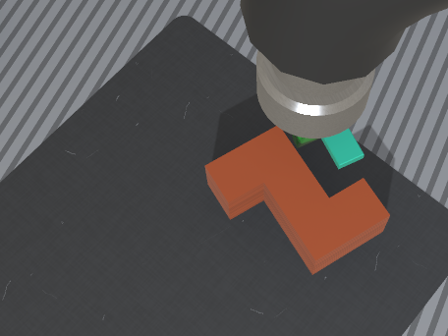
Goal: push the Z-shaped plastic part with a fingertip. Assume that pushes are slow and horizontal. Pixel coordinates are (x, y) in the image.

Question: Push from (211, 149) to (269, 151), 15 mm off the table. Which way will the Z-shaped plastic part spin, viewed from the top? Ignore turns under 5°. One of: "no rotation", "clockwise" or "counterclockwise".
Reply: clockwise
